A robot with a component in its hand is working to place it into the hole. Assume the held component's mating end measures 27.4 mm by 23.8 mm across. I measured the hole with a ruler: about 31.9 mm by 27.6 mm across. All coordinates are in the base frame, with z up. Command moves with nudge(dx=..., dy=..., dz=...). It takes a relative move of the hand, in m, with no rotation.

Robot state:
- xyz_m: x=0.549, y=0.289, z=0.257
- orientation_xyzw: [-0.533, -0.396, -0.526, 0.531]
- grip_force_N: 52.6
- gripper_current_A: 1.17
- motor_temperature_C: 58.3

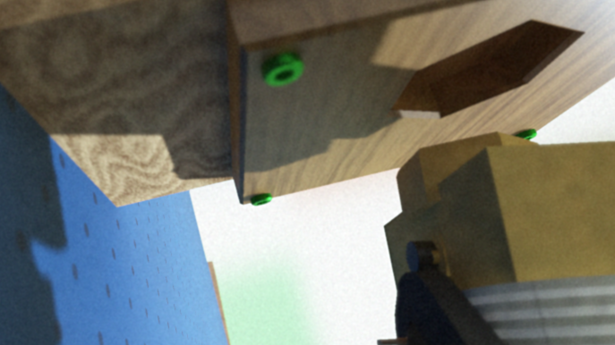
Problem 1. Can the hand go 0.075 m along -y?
nudge(dx=0.000, dy=-0.075, dz=0.000)
